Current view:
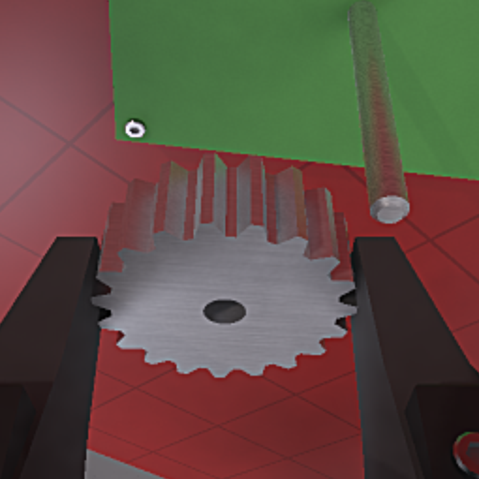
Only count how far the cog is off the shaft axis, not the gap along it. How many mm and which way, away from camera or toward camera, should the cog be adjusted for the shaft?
3.2 mm toward the camera.

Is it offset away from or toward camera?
Away

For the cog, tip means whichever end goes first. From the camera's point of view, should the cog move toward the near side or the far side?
Toward the near side.

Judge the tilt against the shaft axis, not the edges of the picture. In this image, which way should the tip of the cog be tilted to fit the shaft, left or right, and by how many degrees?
Right, 3 degrees

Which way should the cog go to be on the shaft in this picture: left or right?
right
